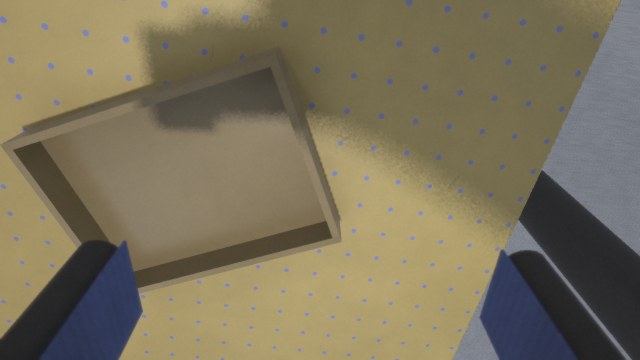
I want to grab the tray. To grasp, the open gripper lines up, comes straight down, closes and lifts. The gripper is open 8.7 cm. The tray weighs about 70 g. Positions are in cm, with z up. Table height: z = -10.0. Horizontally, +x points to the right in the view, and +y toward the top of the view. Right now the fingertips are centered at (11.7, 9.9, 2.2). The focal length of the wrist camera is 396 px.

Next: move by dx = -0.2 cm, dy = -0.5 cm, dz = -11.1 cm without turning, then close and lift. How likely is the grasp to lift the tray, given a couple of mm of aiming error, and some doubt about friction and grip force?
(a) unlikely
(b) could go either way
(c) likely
c

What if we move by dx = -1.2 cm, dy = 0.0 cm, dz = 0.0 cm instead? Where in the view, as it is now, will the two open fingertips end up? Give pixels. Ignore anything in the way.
(85, 278) and (440, 285)
